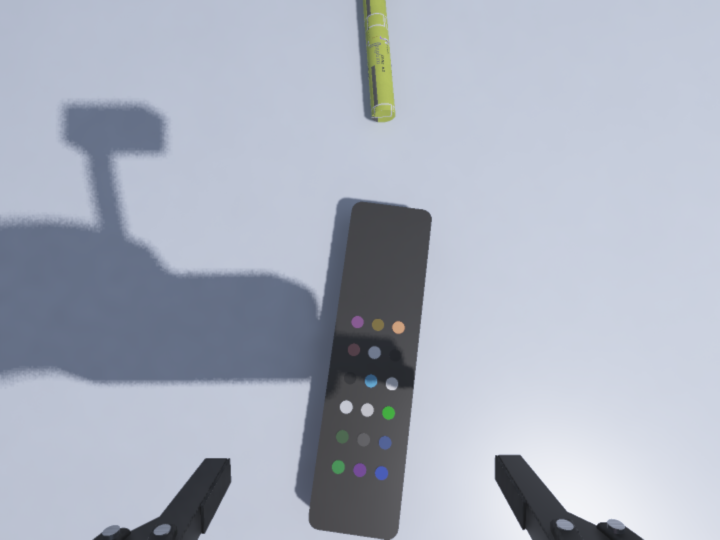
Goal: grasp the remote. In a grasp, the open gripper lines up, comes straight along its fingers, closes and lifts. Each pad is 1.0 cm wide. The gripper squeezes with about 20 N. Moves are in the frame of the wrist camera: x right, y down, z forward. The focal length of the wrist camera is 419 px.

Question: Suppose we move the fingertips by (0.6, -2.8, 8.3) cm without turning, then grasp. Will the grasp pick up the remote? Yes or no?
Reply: Yes

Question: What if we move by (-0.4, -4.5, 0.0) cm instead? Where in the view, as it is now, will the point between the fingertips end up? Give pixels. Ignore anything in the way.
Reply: (351, 355)

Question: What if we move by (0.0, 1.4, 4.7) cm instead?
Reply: (362, 451)

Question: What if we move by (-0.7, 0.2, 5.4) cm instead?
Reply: (348, 423)

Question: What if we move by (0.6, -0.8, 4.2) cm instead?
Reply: (373, 413)
